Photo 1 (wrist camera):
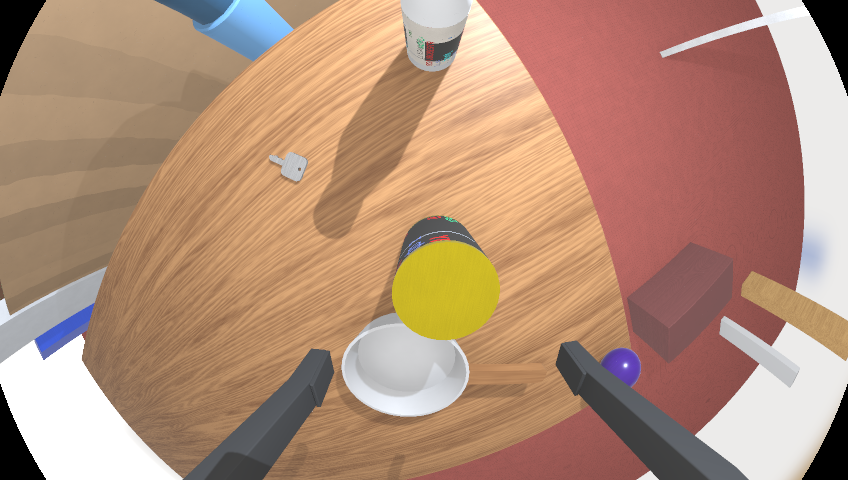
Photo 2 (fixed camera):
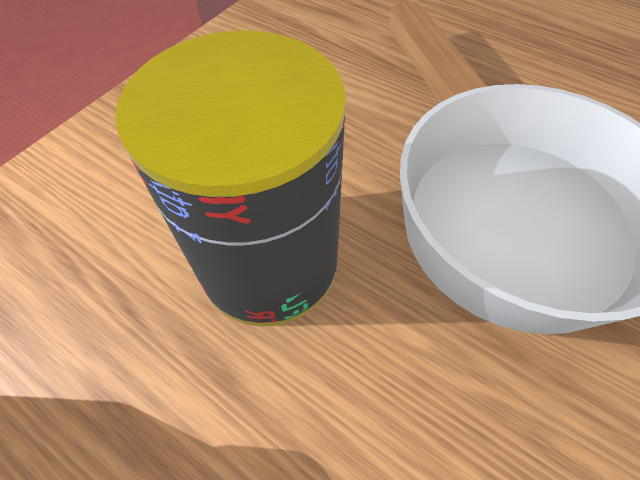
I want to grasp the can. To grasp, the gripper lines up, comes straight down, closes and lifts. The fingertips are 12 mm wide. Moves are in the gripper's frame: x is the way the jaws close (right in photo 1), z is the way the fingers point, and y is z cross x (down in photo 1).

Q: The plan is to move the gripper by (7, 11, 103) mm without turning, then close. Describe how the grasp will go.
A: It's held firmly, and lifts cleanly.

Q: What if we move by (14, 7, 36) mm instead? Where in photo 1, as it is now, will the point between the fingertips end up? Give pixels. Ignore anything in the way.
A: (468, 329)

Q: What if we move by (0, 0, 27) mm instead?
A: (444, 329)

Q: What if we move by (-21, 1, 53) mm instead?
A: (403, 307)

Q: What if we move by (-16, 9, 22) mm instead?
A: (411, 350)

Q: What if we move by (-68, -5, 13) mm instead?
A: (300, 333)

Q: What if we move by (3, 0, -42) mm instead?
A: (471, 449)

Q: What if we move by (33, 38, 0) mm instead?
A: (512, 415)

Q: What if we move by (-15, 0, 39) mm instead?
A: (413, 318)
